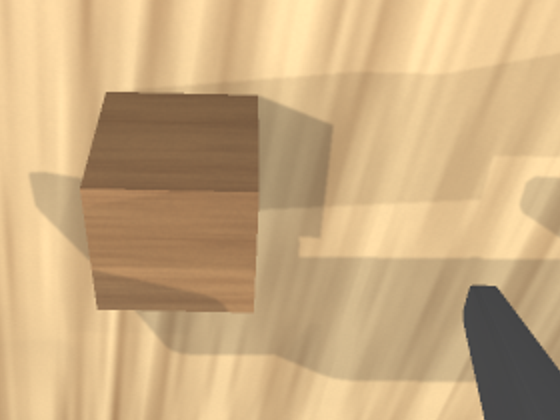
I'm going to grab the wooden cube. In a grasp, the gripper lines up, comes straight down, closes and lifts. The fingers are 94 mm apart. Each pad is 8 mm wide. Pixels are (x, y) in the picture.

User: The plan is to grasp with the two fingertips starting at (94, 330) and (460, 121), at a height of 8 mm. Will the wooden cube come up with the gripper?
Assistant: No.
